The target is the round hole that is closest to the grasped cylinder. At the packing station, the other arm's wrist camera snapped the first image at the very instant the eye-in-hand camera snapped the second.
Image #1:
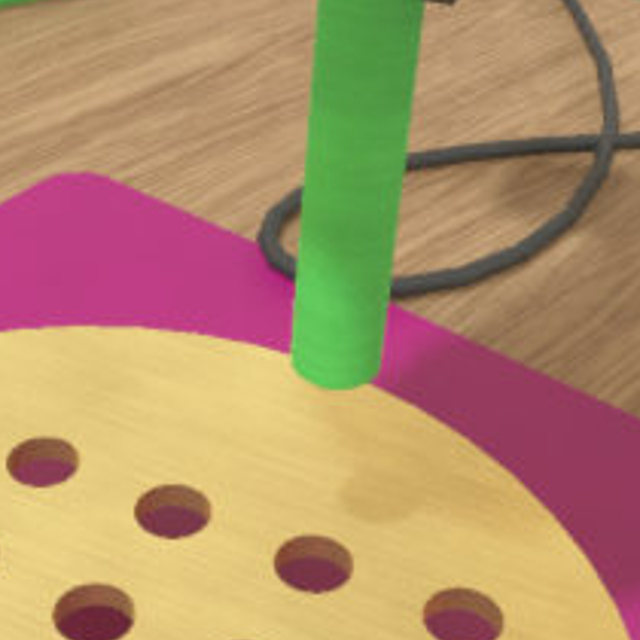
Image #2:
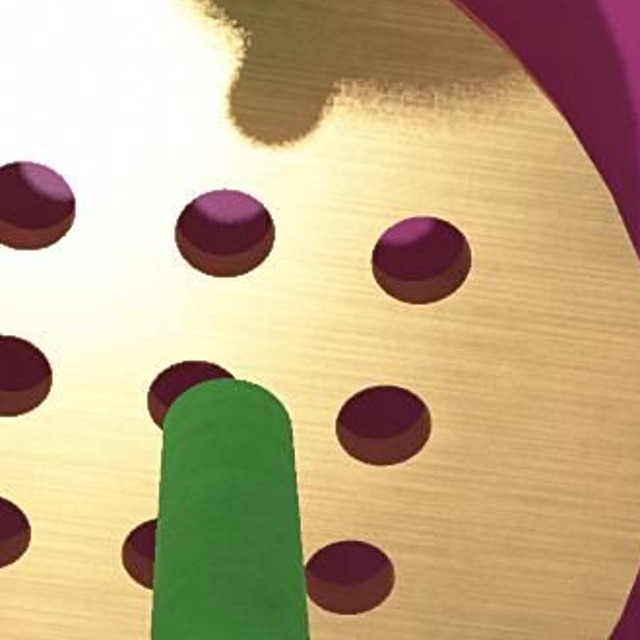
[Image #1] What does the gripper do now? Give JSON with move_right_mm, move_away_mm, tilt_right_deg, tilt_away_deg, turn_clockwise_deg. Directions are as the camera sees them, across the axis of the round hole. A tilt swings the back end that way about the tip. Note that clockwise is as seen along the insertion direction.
{"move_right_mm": -0.5, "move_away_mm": -2.2, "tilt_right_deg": 0, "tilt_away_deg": 0, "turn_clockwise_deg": 0}
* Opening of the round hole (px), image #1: [313, 563]
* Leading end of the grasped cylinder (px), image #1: [335, 366]
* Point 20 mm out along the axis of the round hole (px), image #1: [321, 481]
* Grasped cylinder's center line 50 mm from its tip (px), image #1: [363, 80]
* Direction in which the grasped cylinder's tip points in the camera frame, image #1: [-0.10, 0.75, 0.65]
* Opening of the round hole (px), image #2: [224, 233]
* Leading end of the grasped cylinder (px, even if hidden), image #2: [227, 427]
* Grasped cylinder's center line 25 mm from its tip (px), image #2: [229, 614]
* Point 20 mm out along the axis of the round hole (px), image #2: [225, 318]
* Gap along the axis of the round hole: 43.1 mm
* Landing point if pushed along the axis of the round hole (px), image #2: [225, 220]
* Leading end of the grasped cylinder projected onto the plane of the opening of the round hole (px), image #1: [317, 555]
